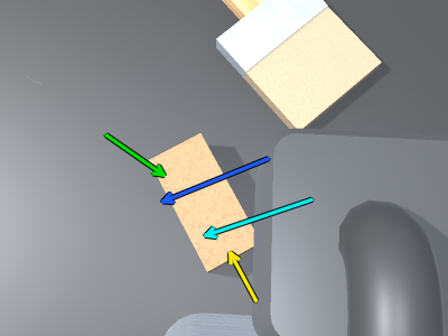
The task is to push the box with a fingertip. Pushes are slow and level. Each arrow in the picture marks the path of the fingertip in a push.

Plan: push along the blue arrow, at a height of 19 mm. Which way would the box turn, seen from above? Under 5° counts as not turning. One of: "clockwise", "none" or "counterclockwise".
counterclockwise
